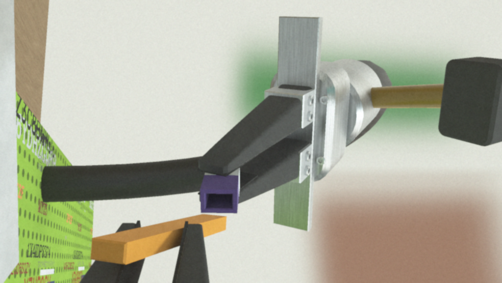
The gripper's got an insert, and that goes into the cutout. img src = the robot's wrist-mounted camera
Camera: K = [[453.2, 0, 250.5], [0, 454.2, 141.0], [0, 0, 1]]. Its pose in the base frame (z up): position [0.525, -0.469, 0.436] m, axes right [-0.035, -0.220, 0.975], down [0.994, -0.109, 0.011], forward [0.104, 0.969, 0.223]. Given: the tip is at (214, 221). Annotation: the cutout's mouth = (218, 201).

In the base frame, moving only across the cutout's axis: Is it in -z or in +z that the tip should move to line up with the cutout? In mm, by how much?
0 mm
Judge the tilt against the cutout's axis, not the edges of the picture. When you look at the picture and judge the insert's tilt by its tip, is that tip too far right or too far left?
The tip is too far right.
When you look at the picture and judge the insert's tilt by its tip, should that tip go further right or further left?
The tip should go further left.
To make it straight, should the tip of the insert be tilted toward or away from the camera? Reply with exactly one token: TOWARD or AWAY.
TOWARD
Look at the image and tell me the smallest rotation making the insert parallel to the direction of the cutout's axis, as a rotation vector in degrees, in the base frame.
[-17, -8, 19]
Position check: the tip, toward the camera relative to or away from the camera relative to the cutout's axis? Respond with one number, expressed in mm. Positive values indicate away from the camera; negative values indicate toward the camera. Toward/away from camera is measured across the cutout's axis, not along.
2
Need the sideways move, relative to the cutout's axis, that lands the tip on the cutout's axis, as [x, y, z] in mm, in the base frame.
[-1.5, -0.4, 0.3]
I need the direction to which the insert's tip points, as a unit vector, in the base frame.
[0.16, 0.85, 0.50]
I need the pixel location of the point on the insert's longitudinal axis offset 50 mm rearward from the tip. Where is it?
(130, 244)
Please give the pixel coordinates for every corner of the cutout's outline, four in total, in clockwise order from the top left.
(205, 193), (232, 194), (232, 208), (205, 208)
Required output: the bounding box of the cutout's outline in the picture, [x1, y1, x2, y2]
[205, 193, 232, 208]
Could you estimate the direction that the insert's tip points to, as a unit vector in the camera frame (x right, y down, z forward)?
[0.29, 0.07, 0.95]
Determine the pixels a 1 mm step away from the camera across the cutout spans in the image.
2.6
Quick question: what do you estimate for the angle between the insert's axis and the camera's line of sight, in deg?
22°
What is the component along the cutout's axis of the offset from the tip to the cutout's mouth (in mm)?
12 mm
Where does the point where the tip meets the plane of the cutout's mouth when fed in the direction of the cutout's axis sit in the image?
(217, 205)
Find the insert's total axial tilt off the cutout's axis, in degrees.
26°
